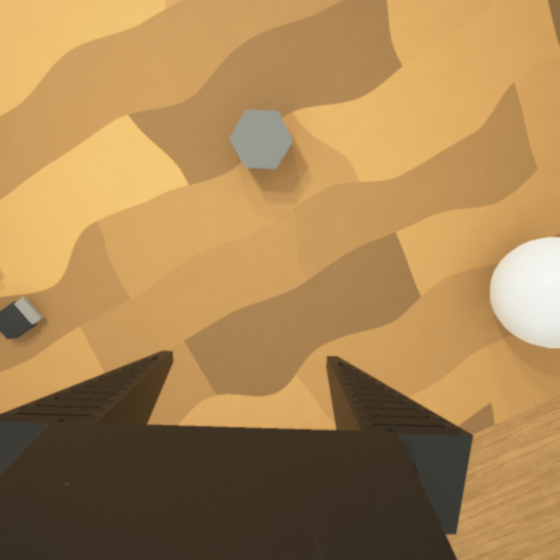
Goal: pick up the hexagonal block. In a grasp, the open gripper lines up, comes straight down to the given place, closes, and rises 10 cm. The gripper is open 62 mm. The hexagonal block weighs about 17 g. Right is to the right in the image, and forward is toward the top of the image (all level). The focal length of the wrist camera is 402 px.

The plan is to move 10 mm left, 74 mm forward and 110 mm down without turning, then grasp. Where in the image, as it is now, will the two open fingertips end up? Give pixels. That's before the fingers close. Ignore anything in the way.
[195, 171] and [294, 174]

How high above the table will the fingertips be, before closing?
9 mm

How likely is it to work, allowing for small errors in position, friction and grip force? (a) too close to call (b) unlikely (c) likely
b
